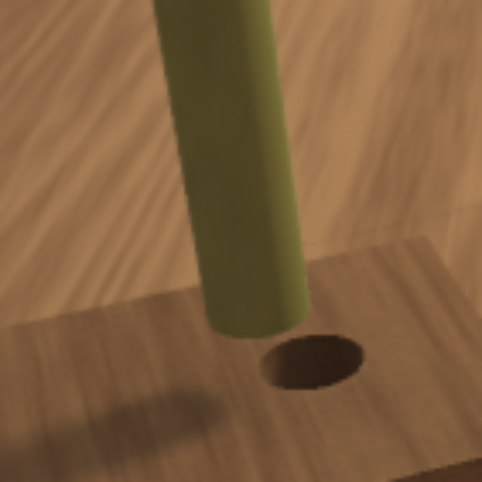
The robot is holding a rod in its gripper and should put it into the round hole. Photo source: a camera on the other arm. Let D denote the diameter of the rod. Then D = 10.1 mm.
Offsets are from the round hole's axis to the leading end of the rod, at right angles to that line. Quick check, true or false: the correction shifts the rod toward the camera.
False

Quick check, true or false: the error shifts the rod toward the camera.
True

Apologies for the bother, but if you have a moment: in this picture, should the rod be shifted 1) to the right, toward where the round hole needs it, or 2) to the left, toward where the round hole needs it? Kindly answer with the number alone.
1

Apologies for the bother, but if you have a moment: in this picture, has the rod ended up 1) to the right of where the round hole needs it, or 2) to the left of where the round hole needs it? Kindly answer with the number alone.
2

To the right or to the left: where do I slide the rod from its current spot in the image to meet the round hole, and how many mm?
To the right, 4.3 mm
